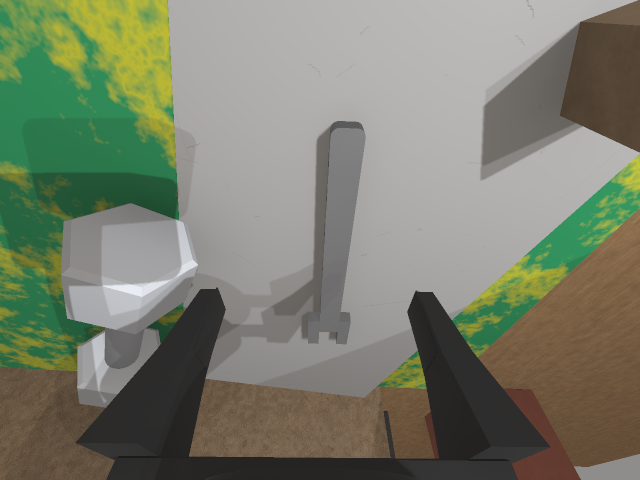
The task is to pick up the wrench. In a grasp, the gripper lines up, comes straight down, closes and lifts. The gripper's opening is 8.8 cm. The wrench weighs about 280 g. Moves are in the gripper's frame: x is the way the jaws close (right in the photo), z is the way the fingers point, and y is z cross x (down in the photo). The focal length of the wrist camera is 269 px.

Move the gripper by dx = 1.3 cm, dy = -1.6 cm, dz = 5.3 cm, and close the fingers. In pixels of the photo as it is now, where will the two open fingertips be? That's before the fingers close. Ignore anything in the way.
(265, 207) and (417, 209)

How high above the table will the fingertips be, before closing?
0.7 cm

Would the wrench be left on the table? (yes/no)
no

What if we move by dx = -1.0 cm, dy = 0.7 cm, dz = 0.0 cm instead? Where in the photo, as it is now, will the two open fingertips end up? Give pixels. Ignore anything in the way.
(204, 307) and (386, 309)

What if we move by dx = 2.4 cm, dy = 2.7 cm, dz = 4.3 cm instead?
(286, 270) and (420, 272)

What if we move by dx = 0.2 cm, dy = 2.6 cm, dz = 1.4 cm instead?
(243, 305) and (398, 308)

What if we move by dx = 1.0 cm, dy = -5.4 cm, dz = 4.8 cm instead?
(246, 145) and (433, 148)

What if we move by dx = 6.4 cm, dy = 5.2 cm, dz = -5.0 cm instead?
(358, 460) and (550, 461)

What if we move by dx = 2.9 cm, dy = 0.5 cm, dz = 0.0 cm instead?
(286, 306) and (469, 308)

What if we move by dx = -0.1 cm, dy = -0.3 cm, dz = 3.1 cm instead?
(234, 247) and (395, 249)

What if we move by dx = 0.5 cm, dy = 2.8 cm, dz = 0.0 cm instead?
(242, 331) and (406, 333)
